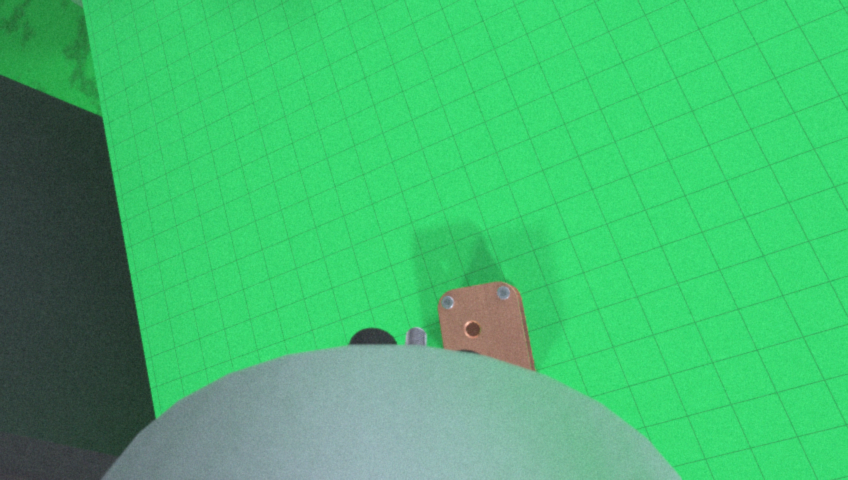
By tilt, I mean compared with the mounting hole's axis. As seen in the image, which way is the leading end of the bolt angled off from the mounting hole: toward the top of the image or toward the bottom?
top

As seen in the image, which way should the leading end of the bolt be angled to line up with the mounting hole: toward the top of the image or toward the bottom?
bottom

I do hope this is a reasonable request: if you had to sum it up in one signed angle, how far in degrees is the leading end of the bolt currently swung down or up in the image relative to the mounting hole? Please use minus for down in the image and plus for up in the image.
+28°

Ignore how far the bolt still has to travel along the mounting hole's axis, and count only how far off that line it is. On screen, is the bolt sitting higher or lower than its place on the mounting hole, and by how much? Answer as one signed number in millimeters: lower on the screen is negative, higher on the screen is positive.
+1 mm

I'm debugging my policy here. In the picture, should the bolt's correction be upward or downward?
Downward
